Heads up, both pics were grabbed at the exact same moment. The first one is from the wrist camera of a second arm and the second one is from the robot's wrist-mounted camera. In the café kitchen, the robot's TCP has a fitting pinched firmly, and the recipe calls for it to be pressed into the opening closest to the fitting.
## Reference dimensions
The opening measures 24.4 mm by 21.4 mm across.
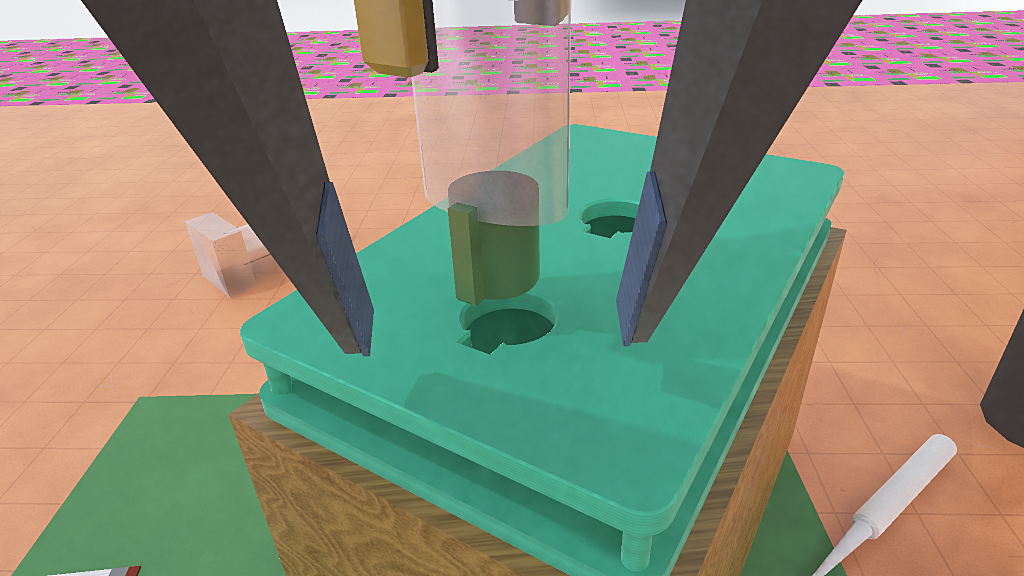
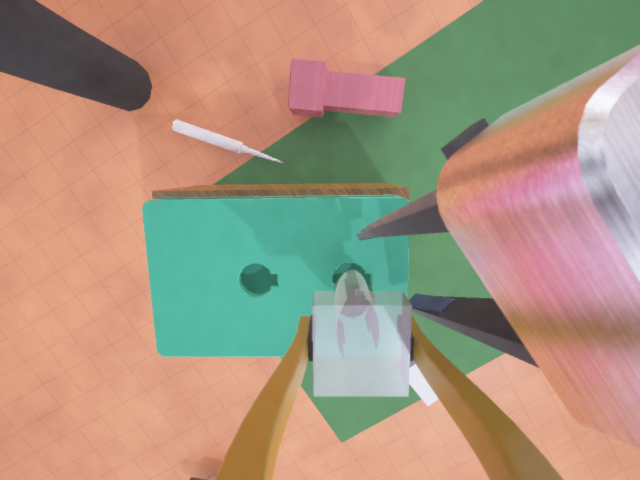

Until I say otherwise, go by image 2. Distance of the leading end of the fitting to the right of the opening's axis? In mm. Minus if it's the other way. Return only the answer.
-0.9
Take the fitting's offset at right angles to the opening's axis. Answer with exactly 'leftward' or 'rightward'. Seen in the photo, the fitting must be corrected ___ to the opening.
rightward
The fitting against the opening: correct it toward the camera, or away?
toward the camera
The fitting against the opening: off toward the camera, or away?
away
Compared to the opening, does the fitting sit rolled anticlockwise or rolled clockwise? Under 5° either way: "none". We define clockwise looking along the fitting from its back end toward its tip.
none
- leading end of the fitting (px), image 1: (498, 277)
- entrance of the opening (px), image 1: (509, 314)
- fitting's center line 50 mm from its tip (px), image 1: (485, 44)
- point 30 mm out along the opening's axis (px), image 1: (503, 193)
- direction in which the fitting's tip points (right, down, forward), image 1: [0.03, 0.85, 0.53]
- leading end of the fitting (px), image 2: (349, 288)
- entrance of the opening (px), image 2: (349, 279)
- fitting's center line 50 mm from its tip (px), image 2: (356, 322)
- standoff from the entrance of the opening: 8.8 mm
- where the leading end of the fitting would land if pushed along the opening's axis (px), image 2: (349, 284)
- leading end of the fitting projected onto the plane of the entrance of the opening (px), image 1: (499, 310)
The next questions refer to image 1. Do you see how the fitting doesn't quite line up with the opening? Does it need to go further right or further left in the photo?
It needs to go further right.
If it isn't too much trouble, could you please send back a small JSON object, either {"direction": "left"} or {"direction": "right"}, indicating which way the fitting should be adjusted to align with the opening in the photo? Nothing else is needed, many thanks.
{"direction": "right"}
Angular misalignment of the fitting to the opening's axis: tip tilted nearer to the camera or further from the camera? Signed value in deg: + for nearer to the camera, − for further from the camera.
0
